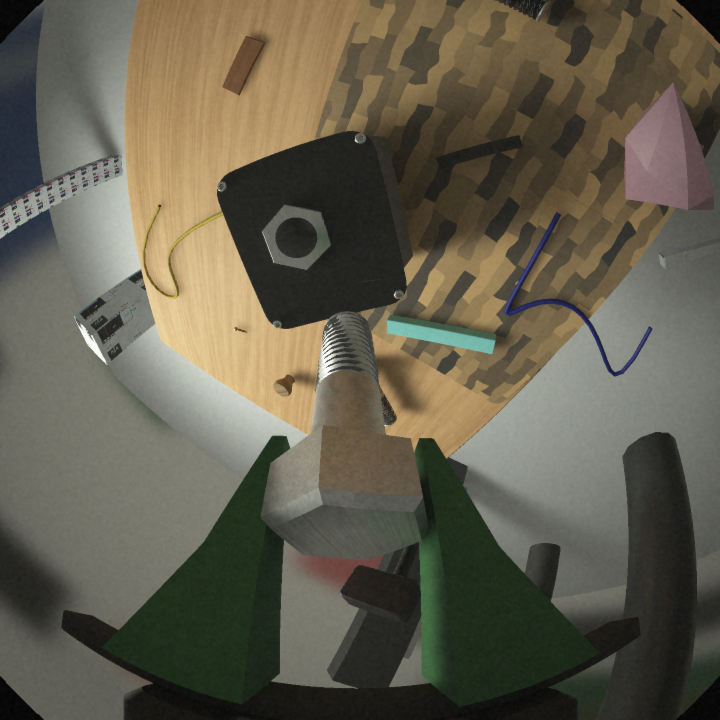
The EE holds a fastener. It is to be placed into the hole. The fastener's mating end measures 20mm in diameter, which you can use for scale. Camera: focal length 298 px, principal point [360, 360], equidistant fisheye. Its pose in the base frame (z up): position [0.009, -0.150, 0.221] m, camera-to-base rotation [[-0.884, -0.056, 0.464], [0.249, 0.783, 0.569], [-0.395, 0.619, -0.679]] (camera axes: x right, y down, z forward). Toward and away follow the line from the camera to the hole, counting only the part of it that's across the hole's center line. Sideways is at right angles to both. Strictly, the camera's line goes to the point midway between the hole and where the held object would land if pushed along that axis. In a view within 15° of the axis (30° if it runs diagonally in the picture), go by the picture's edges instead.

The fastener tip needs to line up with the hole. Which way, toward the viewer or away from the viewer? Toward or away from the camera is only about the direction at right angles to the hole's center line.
Toward

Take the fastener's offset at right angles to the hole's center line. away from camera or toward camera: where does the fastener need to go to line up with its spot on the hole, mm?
toward camera, 18.7 mm

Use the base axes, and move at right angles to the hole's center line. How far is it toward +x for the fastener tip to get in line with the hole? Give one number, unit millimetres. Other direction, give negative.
16.4

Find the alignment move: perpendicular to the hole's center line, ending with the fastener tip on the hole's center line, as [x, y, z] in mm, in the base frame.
[16.4, -35.8, 7.4]

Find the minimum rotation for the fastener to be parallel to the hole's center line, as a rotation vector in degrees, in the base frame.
[-1, 2, -1]

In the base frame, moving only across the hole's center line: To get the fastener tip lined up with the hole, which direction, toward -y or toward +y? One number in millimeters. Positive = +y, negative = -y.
-35.8

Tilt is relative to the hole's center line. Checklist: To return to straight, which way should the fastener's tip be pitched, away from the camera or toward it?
The tip should be pitched 2° toward the camera.
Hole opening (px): [295, 238]
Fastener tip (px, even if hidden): [347, 331]
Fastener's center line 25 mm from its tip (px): [347, 367]
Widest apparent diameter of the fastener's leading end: 44 px
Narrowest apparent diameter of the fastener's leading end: 39 px
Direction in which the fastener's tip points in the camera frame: [-0.04, -0.56, 0.83]
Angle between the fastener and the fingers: 10°
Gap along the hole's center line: 42.2 mm
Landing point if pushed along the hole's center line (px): [349, 291]
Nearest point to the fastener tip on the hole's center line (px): [274, 263]
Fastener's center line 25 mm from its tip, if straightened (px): [344, 369]
